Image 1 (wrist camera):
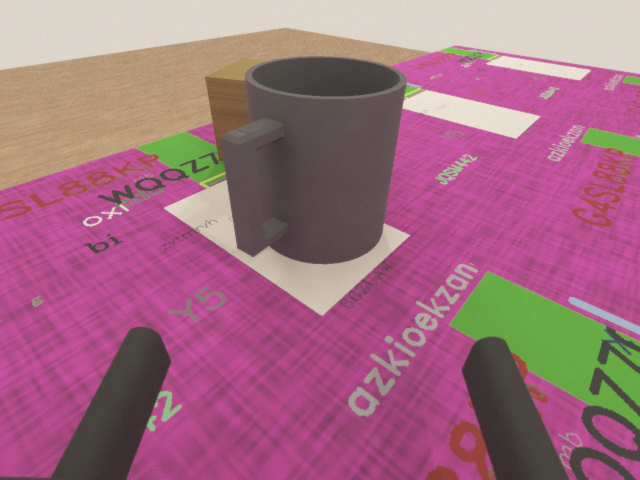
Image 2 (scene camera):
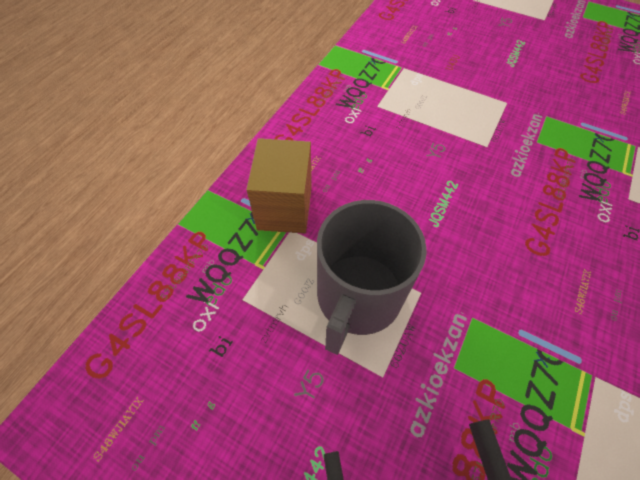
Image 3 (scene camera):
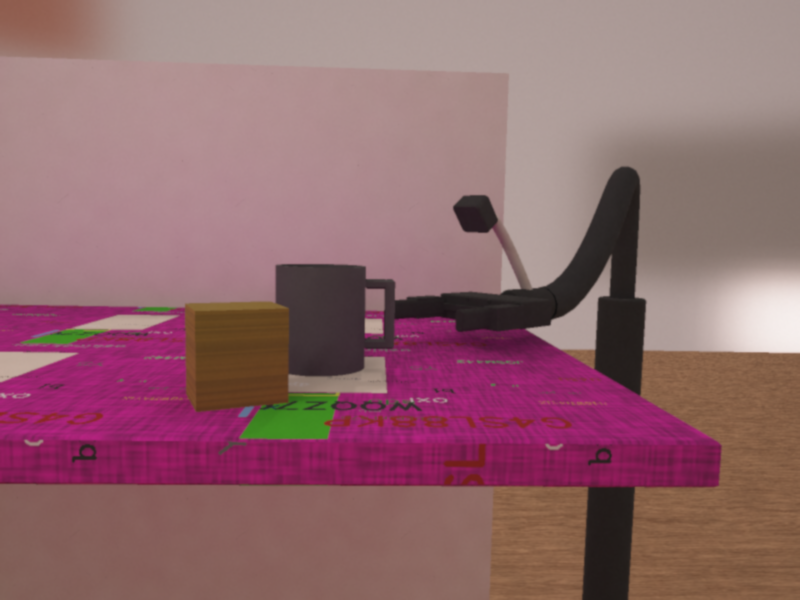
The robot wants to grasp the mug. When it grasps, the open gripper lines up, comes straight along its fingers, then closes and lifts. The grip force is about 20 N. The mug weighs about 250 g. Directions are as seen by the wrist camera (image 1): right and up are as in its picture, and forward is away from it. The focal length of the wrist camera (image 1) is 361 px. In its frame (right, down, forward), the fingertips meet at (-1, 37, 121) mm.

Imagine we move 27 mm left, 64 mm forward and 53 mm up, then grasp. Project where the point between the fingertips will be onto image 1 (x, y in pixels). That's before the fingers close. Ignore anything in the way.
(265, 208)

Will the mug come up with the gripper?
Yes
